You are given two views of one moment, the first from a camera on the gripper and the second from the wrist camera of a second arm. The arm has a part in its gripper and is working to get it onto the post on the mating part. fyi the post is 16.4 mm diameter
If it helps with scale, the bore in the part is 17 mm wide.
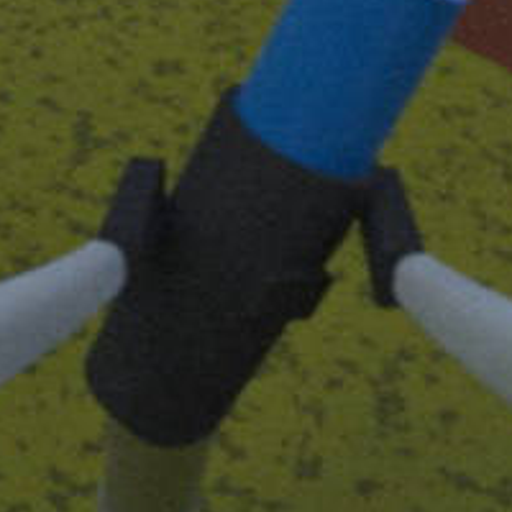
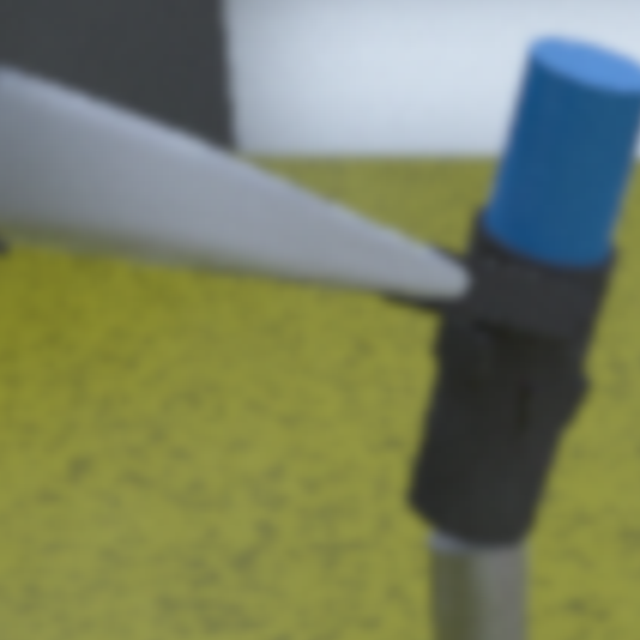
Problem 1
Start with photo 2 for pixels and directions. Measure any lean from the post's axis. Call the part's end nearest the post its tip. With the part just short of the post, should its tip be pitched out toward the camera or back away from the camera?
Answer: Out toward the camera
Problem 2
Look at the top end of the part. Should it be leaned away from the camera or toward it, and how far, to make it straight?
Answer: Away from the camera, 14 degrees
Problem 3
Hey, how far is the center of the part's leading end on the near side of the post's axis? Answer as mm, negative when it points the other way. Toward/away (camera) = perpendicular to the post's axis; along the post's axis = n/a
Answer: -2.3
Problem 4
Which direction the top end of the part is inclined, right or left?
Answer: It is inclined to the right.
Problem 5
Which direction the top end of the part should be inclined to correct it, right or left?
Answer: It should be inclined to the left.
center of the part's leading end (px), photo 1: [153, 389]
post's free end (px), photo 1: [167, 402]
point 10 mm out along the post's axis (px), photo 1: [174, 364]
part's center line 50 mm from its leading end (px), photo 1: [315, 111]
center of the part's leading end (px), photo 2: [469, 511]
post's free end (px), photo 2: [476, 538]
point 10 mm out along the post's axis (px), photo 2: [475, 477]
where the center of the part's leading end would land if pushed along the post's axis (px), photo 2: [470, 534]
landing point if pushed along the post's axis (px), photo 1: [150, 403]
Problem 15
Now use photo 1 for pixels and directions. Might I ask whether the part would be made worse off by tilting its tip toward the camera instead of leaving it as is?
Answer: Yes
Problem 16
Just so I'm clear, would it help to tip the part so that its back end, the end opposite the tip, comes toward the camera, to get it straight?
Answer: Yes
